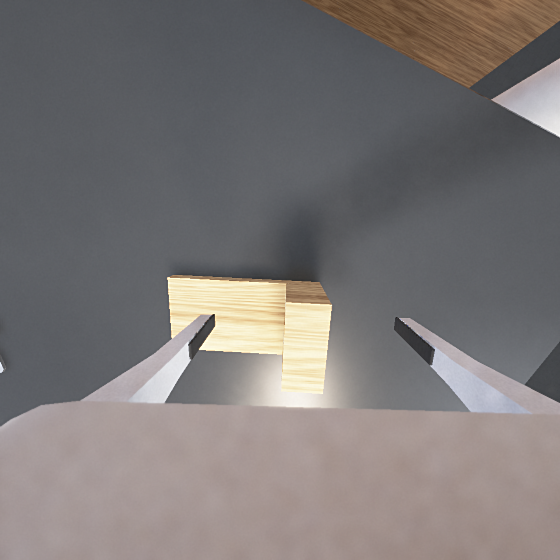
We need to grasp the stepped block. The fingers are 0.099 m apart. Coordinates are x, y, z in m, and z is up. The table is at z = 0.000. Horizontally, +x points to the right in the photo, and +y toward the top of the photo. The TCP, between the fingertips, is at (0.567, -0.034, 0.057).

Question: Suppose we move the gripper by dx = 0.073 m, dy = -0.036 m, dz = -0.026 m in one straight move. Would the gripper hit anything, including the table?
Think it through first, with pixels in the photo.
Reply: Path of the gripper's tip: (303, 321) to (406, 356)
Height above the table: 0.057 m to 0.031 m
After 0.046 m, a finger hits the stepped block at (284, 352).
Answer: Yes
